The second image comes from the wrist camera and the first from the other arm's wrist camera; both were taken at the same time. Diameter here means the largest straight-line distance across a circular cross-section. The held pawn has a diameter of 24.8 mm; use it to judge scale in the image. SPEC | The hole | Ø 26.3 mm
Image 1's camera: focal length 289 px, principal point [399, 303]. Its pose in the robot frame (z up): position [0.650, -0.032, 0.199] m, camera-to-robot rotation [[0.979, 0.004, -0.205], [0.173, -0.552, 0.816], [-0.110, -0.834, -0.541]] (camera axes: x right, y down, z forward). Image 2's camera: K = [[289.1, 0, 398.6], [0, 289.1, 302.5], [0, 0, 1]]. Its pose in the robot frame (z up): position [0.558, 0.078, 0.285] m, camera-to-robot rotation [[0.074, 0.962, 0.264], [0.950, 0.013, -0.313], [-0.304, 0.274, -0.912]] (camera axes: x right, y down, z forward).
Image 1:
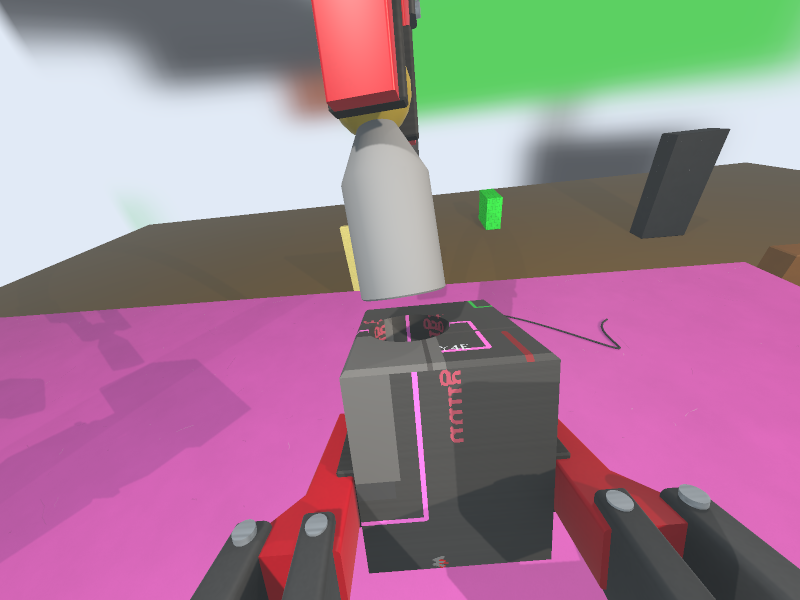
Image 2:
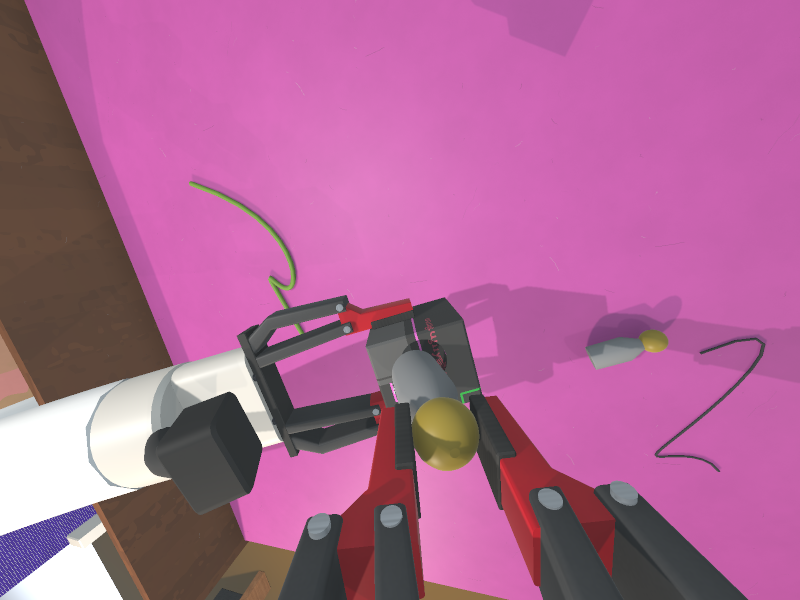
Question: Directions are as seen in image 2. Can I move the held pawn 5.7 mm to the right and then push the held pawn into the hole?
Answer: Not yet. Swing the held pawn's rear end 7.0 degrees to the left and 4.9 degrees away from the viewer, pivoting on its leading end. Then make that move, and slide it straight in.
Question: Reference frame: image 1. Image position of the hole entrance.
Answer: [408, 326]
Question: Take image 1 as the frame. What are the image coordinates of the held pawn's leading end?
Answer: [403, 293]
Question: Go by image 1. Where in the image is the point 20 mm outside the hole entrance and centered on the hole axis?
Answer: [403, 264]
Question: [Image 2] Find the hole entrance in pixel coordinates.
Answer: [423, 361]
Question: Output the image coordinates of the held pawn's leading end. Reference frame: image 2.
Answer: [415, 372]
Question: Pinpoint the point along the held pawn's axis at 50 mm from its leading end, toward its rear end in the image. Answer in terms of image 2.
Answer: [440, 423]
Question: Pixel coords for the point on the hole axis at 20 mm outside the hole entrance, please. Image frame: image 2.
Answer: [427, 378]
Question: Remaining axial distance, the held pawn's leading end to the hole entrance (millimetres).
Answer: 12.2 mm
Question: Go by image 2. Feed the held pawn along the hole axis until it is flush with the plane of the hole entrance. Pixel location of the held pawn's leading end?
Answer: [413, 362]
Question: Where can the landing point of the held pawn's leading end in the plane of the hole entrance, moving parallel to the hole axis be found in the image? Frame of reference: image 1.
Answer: [407, 332]
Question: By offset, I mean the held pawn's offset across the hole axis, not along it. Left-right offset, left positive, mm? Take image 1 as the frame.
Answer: 0.7 mm
